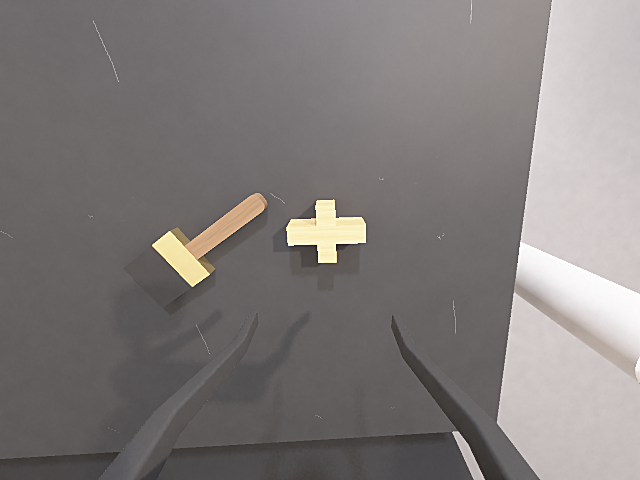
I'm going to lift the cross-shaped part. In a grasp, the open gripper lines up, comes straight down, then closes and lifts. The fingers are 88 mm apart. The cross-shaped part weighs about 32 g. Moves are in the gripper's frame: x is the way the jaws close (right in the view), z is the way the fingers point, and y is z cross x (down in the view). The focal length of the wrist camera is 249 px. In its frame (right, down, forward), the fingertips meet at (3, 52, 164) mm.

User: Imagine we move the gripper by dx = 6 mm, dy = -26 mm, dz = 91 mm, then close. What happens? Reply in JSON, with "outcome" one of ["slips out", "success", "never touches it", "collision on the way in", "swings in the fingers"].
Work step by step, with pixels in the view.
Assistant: Open fingertips: (286, 238) and (377, 239)
Their height above the table: 11 mm
Way in: clear.
The fingers overlap it by 19 mm from their tips.
Width at the pads: 70 mm
Once gripped, the pads press on it head-on.
Weight: about 32 g
Center of mass: (326, 230), 9 mm horizontally from the middle of where it's gripped
The pads can hold that.
Answer: {"outcome": "success"}
